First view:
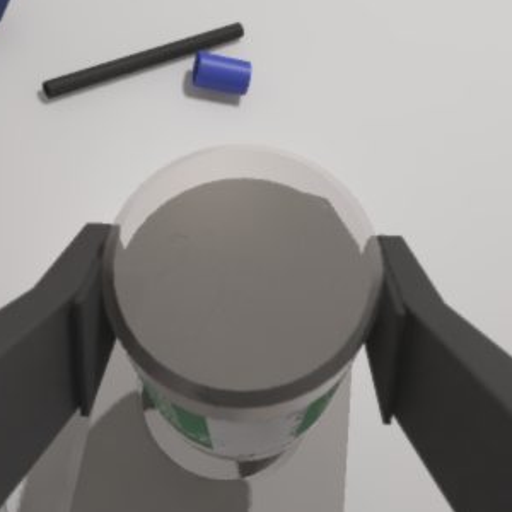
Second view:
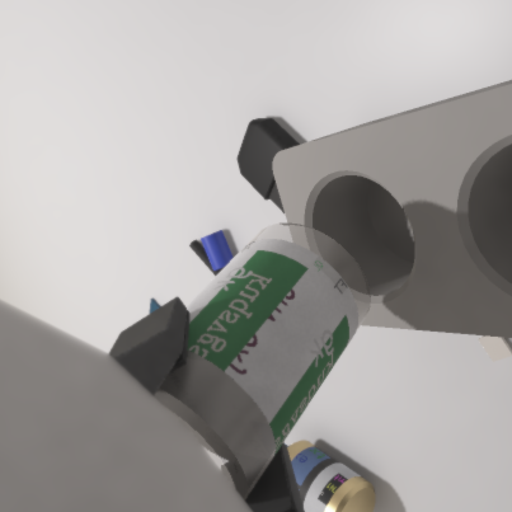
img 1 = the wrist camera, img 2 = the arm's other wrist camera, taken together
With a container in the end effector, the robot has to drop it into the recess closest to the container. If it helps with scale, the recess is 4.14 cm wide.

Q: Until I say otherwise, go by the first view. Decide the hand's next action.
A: Swing the container's rear end 16.6° right and 7.9° up in the image, pivoting on its leading end. Move the container 3.6 mm right and 2.8 mm up in the image. Then push it straight in.
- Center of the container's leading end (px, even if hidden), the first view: (242, 369)
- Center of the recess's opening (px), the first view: (225, 394)
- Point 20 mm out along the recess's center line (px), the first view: (250, 368)
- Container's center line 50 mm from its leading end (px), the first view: (243, 301)
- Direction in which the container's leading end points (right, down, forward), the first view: [-0.08, 0.36, 0.93]
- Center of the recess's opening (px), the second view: (355, 238)
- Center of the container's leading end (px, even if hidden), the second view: (309, 276)
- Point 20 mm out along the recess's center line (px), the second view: (313, 259)
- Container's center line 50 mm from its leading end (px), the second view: (214, 394)
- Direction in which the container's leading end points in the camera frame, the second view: [0.58, -0.57, 0.59]
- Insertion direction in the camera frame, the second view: [0.79, -0.33, 0.52]
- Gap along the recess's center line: 26.0 mm
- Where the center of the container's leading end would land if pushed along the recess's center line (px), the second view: (365, 247)
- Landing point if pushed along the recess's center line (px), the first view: (211, 403)
